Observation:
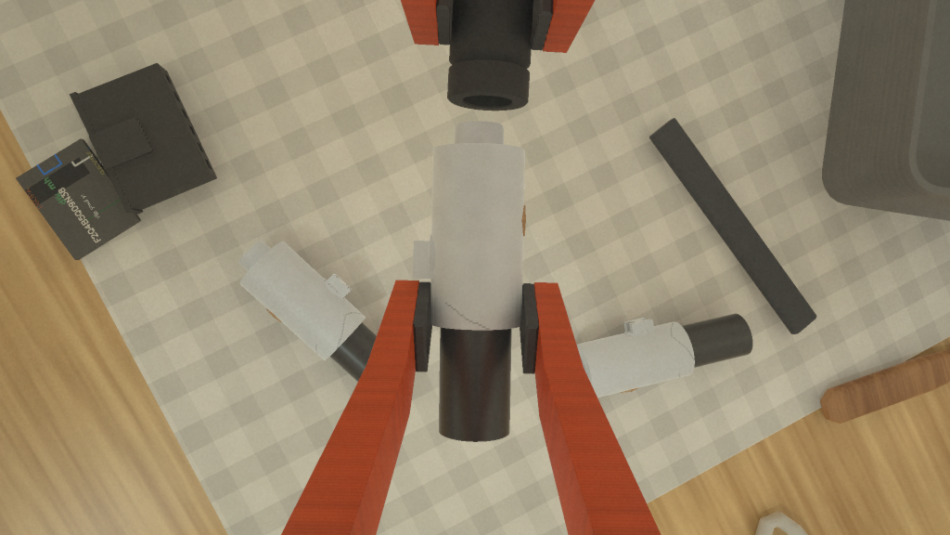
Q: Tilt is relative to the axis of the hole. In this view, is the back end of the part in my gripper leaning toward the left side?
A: No

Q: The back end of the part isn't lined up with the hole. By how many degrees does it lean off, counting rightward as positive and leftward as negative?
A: +2°

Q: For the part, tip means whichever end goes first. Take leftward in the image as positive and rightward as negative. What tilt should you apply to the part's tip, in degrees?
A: -2°

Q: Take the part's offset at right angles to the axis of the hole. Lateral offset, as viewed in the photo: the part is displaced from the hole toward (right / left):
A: Left
